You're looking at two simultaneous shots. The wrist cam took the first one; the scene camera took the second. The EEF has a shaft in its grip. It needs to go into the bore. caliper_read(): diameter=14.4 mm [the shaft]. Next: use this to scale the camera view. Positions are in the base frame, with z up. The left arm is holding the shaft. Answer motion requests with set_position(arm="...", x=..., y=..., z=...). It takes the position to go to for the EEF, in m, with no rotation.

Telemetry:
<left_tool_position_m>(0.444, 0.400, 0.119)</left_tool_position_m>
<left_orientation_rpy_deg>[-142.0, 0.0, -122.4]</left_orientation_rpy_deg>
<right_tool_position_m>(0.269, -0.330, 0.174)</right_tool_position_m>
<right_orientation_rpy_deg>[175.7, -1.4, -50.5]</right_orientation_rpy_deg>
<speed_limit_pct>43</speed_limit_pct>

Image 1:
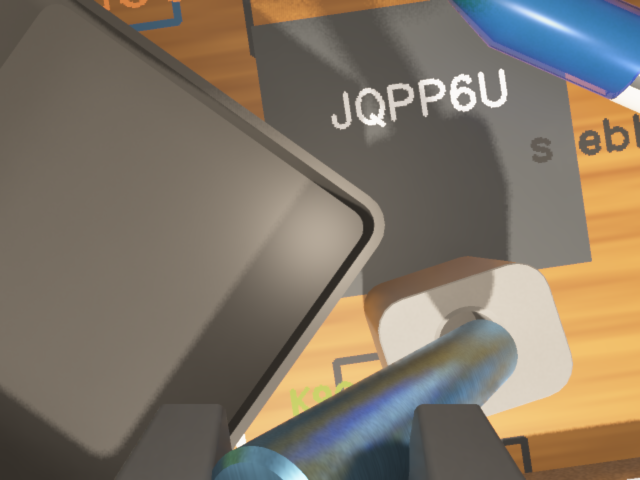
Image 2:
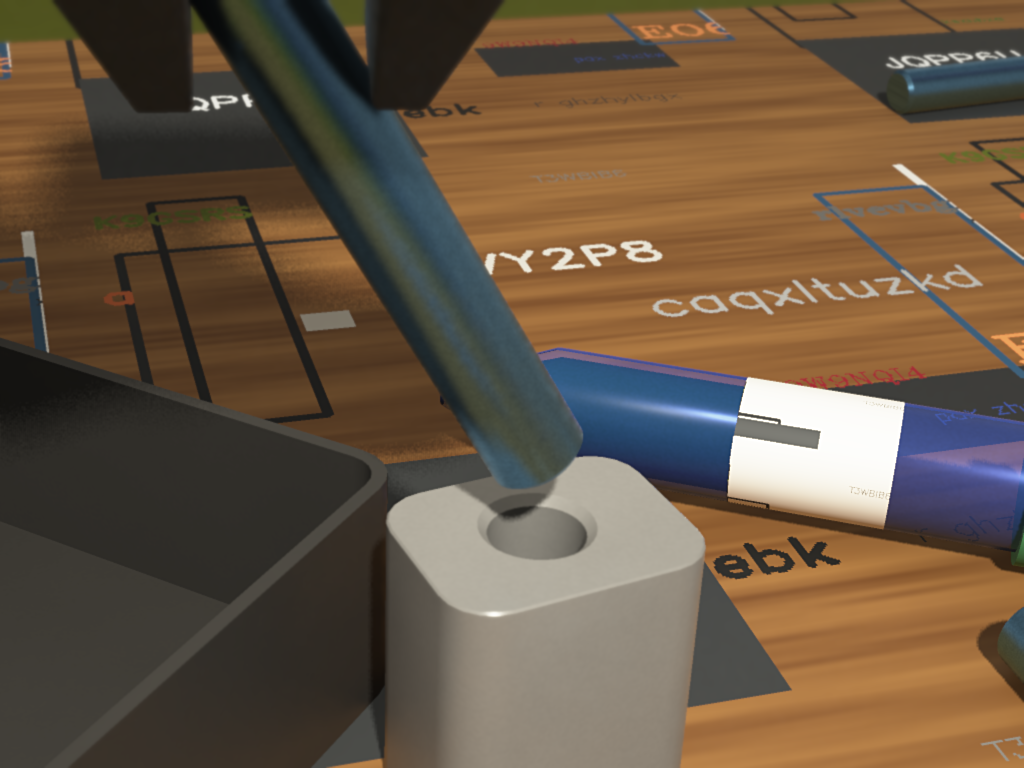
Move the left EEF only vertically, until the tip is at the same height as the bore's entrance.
set_position(arm="left", x=0.444, y=0.400, z=0.108)

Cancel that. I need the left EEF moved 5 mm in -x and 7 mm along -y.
set_position(arm="left", x=0.439, y=0.393, z=0.119)
